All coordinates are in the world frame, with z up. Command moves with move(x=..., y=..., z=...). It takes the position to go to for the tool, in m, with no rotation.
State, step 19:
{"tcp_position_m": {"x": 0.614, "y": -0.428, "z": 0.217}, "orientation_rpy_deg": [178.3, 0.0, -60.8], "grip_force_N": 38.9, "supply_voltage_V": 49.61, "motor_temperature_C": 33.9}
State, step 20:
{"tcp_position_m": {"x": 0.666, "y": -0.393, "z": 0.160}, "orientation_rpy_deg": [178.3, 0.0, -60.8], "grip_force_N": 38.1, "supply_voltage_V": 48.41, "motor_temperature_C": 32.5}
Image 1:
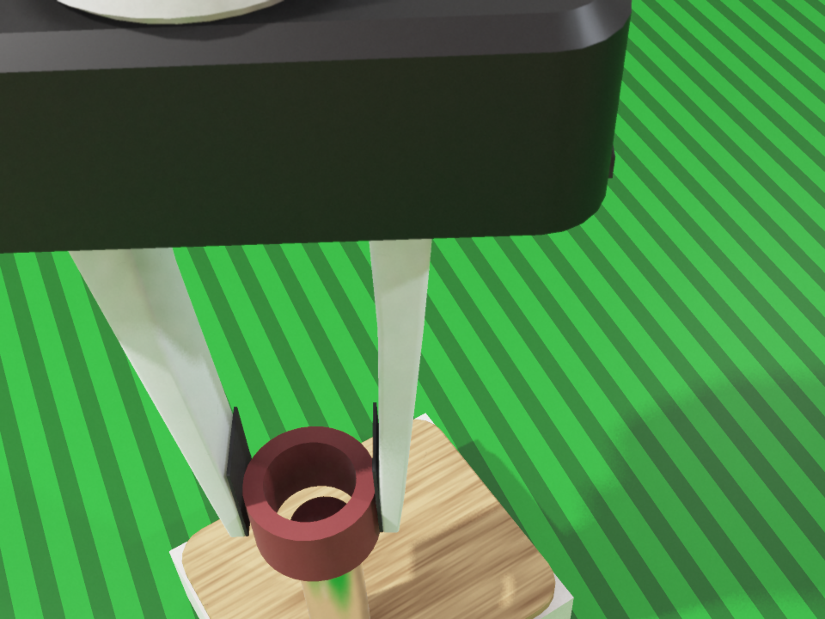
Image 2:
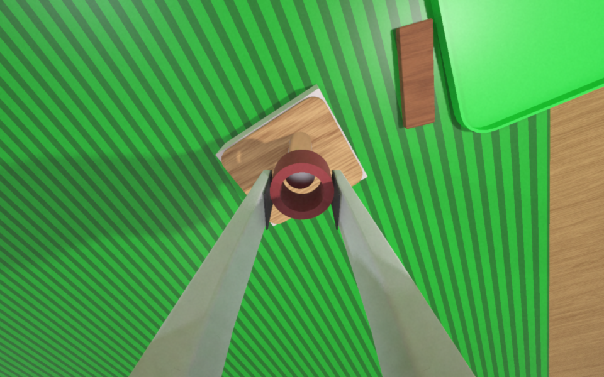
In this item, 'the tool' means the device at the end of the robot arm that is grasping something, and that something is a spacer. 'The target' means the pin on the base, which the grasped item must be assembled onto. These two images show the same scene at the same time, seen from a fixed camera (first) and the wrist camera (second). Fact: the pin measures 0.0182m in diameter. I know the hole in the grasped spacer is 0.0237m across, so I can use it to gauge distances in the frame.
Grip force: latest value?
38.1 N

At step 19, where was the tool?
{"x": 0.614, "y": -0.428, "z": 0.217}

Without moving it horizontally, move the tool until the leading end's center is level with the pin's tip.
move(x=0.666, y=-0.393, z=0.159)
